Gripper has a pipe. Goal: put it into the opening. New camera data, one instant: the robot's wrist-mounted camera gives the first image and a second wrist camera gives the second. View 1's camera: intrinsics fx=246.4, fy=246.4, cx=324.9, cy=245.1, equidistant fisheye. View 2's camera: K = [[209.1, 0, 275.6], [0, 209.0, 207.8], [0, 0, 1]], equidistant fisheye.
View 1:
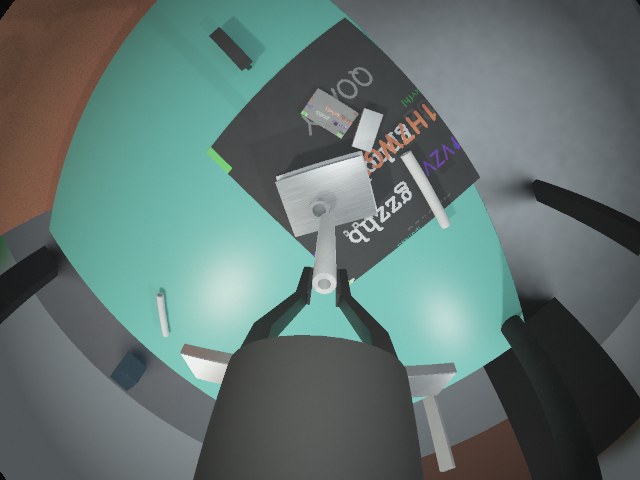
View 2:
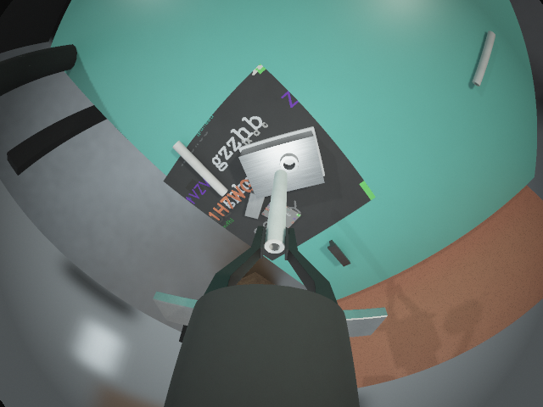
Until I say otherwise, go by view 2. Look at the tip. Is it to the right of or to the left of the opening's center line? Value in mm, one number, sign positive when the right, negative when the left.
-10.1
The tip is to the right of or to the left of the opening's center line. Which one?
left
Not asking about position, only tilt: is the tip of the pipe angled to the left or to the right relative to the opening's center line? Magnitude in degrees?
right, 1°
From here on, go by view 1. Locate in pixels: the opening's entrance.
(319, 210)
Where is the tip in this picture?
(327, 219)
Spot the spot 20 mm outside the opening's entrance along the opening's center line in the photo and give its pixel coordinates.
(317, 215)
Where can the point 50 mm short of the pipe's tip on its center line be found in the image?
(326, 239)
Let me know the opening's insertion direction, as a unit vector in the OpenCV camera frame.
[0.03, -0.41, 0.91]
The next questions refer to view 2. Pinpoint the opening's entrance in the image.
(289, 164)
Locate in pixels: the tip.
(280, 175)
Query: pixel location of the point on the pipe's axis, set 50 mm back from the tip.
(278, 198)
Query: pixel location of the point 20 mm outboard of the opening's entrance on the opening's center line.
(289, 171)
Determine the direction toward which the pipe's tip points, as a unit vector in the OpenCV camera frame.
[0.06, -0.58, 0.81]
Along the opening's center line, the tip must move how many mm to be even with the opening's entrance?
Hard to tell at this size: about 24 to 52 mm. A closer look would settle it.
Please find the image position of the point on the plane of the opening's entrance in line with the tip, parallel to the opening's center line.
(281, 164)
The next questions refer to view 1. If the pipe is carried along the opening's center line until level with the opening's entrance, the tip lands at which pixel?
(327, 211)
